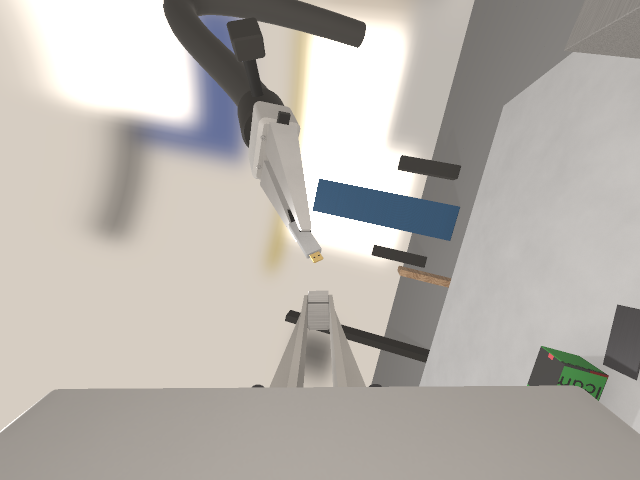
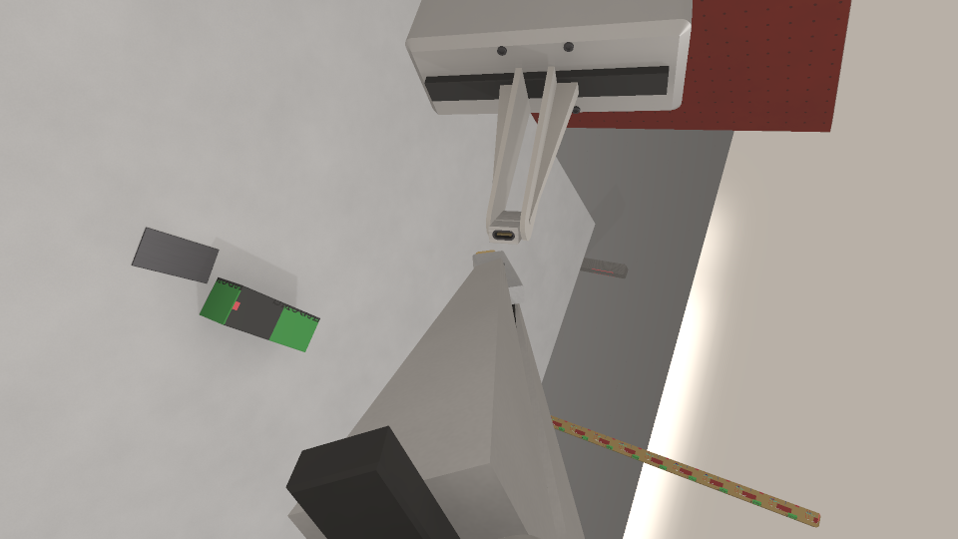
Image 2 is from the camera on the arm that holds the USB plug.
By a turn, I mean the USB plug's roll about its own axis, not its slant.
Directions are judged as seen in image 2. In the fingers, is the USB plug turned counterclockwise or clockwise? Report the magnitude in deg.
18 degrees clockwise
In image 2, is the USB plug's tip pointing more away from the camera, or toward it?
Away
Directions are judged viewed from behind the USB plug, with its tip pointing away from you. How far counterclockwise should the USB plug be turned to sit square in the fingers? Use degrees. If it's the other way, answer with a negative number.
18
